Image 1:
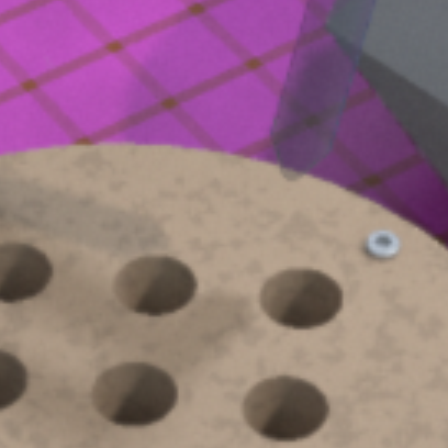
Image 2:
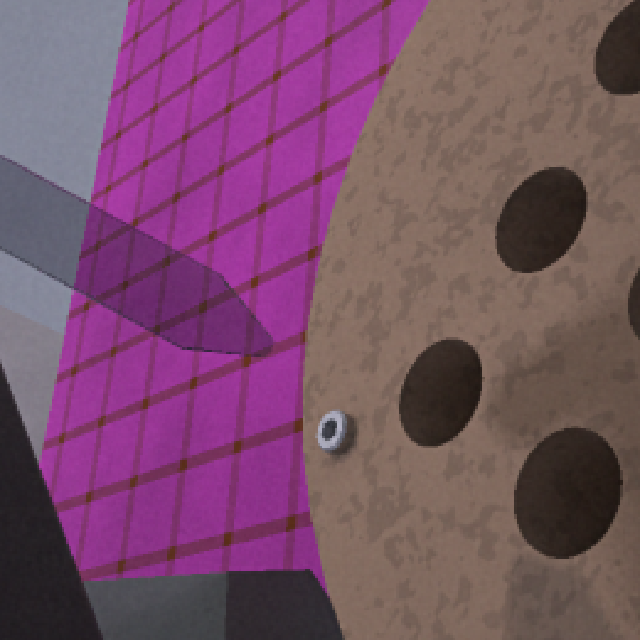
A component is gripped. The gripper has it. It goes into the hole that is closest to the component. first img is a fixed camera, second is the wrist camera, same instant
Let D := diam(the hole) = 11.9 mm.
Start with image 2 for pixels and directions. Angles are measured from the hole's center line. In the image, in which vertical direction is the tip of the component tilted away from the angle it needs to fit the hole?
Down
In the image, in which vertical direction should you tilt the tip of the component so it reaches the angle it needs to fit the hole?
Up
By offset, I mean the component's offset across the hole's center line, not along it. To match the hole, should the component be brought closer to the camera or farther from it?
Farther
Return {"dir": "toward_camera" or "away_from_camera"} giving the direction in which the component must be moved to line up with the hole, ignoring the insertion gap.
{"dir": "away_from_camera"}
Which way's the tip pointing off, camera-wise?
Toward the camera.
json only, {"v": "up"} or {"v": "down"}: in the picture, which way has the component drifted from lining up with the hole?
{"v": "down"}
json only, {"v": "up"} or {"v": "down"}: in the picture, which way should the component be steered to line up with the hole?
{"v": "up"}
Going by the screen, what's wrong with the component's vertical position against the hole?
It's low
